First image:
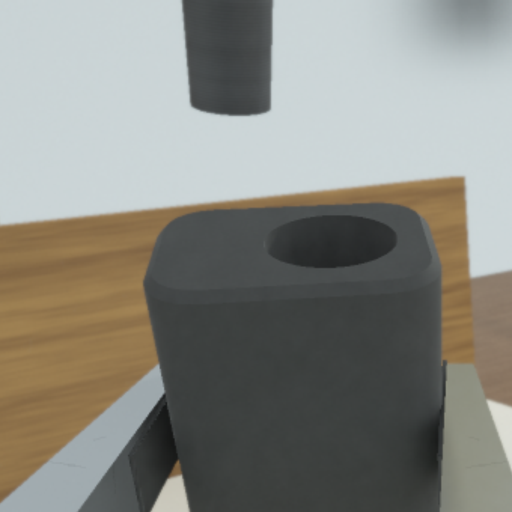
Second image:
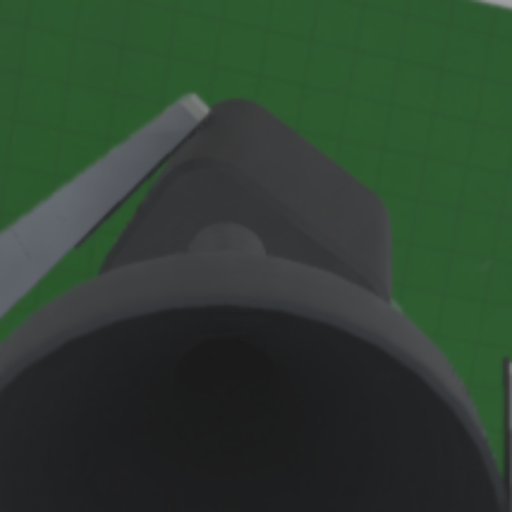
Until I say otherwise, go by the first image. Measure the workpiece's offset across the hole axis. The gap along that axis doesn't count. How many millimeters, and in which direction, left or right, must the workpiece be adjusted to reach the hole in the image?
11.0 mm, right

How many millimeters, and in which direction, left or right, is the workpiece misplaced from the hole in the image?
11.0 mm, left

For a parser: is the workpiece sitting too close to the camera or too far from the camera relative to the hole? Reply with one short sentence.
It is too far from the camera.

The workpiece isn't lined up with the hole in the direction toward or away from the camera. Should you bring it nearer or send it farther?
Nearer

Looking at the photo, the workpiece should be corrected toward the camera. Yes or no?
Yes

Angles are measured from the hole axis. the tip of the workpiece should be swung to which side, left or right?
right

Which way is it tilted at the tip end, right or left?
left

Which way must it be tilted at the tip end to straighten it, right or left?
right

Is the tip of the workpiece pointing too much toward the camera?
Yes

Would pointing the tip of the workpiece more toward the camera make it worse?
Yes
